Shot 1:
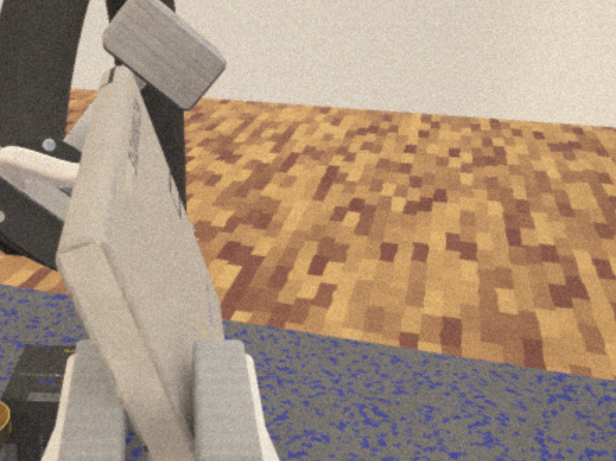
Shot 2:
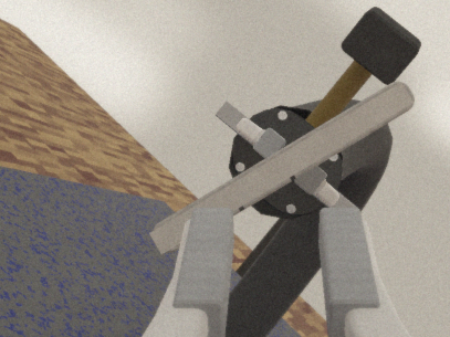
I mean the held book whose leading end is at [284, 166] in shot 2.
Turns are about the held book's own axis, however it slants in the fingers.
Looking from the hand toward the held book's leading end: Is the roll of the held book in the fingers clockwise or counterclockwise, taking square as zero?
Counterclockwise

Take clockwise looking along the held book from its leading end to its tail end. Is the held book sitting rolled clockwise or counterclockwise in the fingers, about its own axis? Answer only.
Clockwise

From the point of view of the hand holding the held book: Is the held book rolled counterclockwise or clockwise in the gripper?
Counterclockwise
